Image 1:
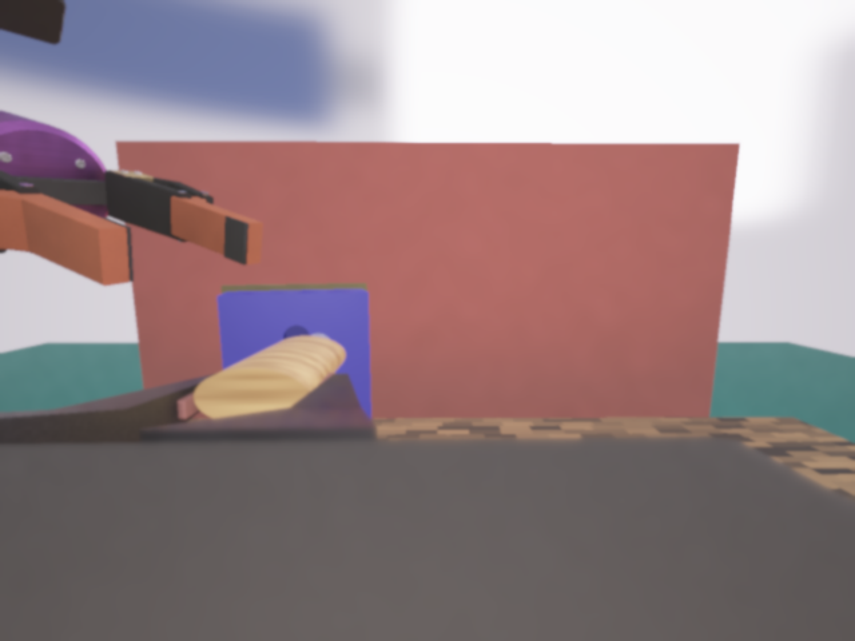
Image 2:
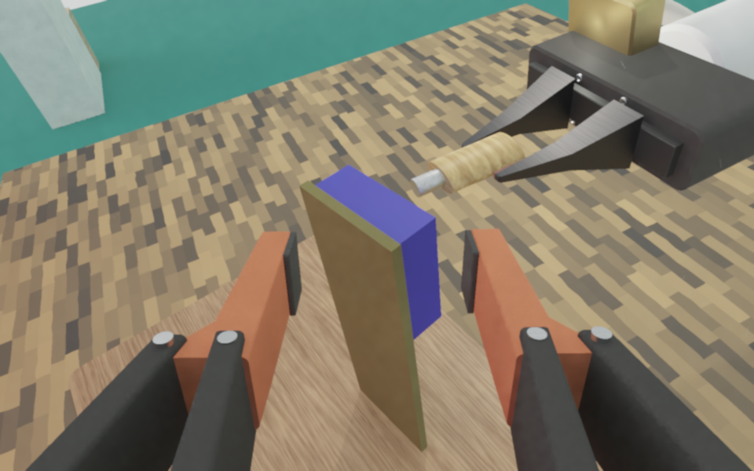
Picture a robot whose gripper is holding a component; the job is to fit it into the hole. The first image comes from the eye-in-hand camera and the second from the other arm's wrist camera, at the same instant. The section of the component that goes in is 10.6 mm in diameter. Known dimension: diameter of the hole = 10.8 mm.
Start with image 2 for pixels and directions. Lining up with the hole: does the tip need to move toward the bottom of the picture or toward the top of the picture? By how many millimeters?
Down, 6.7 mm
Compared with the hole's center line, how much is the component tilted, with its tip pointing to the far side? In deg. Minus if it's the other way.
12
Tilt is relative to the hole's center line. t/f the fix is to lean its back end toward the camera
false
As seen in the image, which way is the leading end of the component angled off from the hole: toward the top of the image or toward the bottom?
top
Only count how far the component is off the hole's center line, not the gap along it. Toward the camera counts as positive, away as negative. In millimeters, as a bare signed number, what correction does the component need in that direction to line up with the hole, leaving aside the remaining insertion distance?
5.6
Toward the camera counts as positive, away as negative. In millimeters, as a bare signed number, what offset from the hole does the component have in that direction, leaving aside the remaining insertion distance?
-5.6
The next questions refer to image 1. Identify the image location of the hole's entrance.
(296, 337)
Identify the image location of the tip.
(319, 346)
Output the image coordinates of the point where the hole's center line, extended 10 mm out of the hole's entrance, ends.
(296, 342)
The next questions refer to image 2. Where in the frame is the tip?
(415, 188)
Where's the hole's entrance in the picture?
(394, 218)
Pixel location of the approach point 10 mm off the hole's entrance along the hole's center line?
(408, 208)
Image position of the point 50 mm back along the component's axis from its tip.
(494, 154)
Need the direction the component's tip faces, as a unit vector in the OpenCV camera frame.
[-0.89, 0.40, -0.21]
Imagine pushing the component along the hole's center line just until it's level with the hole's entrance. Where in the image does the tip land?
(382, 210)
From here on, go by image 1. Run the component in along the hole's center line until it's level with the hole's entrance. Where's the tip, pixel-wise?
(317, 335)
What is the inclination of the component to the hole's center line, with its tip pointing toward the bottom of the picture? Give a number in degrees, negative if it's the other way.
2
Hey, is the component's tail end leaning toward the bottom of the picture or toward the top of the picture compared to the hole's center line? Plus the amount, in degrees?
Up, 2°
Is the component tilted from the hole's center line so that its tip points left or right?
Right
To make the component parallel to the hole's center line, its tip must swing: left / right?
Left
